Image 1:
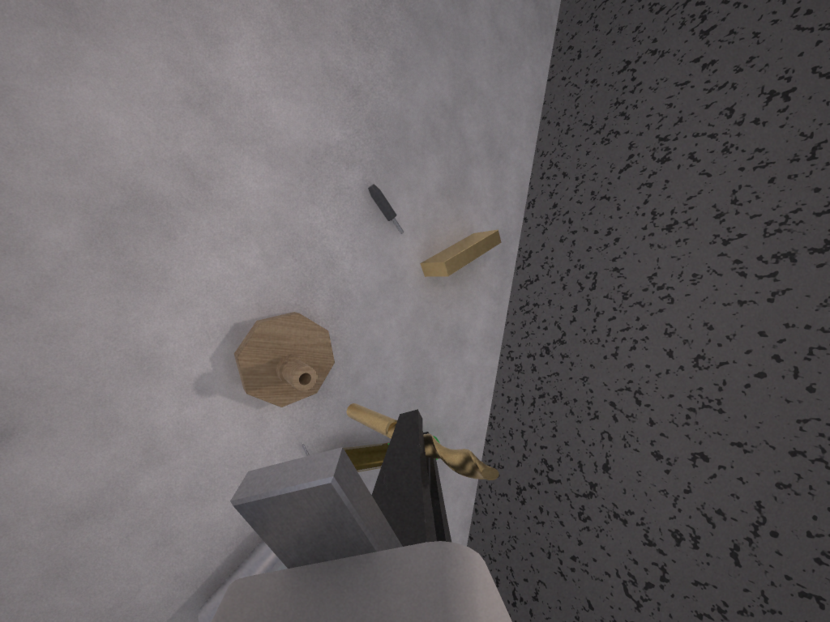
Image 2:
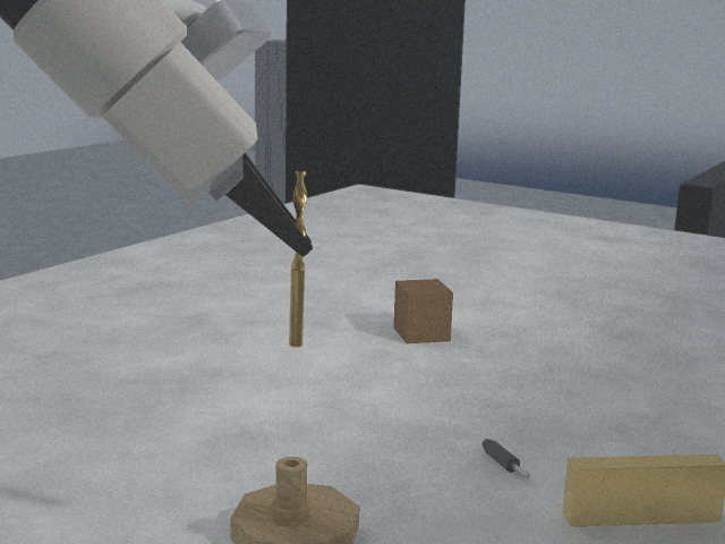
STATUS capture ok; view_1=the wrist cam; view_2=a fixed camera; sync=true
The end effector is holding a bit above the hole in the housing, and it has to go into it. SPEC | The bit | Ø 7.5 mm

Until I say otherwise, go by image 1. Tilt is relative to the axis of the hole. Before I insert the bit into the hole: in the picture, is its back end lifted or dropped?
Lifted
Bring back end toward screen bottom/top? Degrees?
Toward screen bottom, 9.1°
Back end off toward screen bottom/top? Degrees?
Toward screen top, 9.1°
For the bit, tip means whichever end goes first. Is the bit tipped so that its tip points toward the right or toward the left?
Its tip points toward the right.
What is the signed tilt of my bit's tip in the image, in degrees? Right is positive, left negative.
2.6°
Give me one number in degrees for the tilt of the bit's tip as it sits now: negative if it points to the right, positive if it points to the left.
-2.6°
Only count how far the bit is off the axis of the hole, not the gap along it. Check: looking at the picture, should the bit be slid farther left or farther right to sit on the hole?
Farther left
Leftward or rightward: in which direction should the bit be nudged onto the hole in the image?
Leftward
